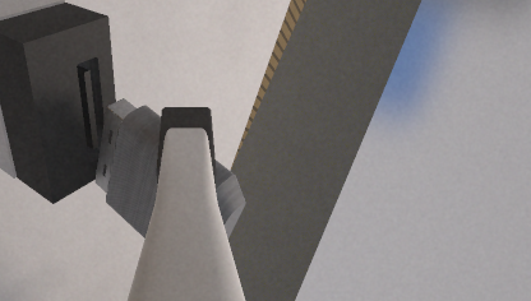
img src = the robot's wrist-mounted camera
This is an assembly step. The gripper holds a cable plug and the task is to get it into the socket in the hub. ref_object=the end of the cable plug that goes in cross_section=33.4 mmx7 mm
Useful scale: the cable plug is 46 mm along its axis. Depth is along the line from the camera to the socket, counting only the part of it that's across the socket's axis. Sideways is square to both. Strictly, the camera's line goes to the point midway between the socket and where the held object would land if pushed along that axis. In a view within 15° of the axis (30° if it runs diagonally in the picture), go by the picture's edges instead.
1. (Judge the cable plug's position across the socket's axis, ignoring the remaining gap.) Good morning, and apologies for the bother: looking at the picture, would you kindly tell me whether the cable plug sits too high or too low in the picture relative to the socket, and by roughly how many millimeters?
Too low, by 6.0 mm

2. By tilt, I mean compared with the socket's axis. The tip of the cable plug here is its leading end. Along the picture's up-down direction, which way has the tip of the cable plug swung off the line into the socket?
Upward

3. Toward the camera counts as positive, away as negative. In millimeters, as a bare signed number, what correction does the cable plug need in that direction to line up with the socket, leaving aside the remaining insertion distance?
6.7

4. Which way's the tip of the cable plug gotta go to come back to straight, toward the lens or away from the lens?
Away
